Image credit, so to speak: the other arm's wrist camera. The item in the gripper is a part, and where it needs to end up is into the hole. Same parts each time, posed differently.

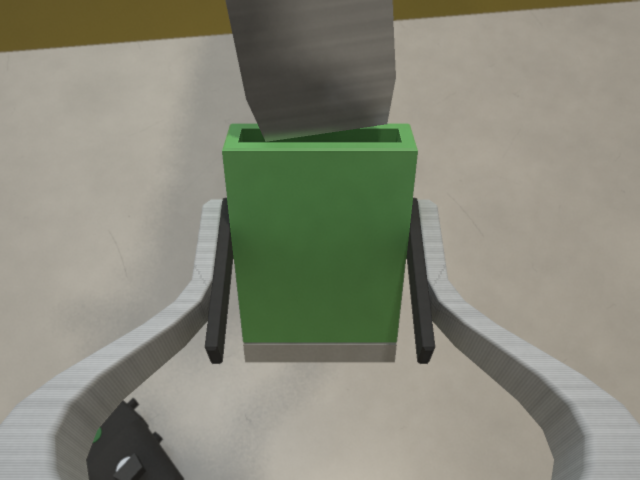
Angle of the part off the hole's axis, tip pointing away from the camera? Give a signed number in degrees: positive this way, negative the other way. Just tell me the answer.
0.4
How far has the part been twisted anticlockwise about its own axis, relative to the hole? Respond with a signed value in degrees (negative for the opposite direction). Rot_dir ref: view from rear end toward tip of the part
4.1
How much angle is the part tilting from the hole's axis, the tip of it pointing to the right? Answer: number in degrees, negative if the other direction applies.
7.0
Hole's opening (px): (319, 135)
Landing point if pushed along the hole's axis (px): (326, 139)
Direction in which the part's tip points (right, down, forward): [0.12, 0.80, 0.58]

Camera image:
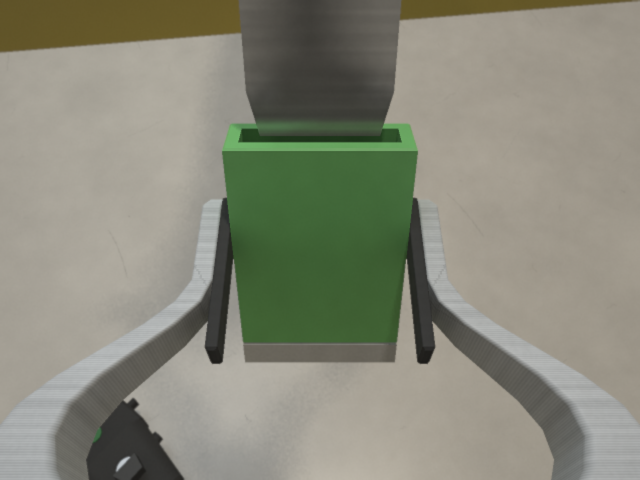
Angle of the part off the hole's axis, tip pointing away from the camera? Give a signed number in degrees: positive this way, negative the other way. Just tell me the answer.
0.0
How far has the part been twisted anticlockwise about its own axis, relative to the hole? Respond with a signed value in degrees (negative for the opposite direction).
0.0
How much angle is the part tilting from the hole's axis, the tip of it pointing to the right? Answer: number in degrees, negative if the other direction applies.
0.0
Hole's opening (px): (319, 135)
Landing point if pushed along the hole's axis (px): (319, 135)
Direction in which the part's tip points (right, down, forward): [0.00, 0.81, 0.58]
